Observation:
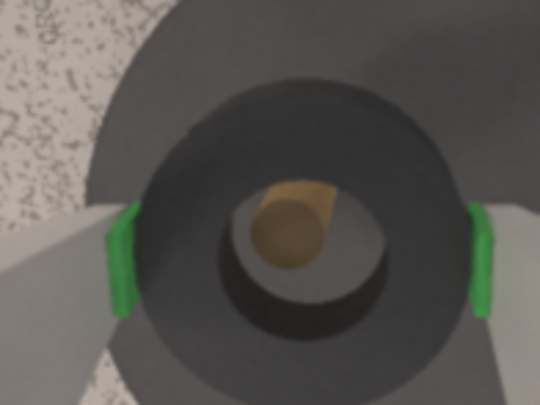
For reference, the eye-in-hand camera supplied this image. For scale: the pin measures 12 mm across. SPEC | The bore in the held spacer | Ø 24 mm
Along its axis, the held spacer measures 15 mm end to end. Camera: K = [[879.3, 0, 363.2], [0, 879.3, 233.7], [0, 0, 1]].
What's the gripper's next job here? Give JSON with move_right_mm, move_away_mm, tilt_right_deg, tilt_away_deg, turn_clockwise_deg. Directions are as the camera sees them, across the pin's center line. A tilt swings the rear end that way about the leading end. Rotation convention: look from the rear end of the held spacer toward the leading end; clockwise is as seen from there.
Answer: {"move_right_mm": -3.1, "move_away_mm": 2.8, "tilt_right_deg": -2, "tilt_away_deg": -1, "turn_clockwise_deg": 0}
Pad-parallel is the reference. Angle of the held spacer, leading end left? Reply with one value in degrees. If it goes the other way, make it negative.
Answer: 0.0
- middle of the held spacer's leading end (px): (309, 231)
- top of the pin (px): (287, 234)
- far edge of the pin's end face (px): (276, 267)
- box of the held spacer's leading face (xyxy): [155, 78, 460, 369]
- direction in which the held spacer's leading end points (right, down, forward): [0.00, -0.31, 0.95]
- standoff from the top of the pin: 4 mm
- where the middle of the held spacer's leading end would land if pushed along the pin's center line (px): (311, 224)
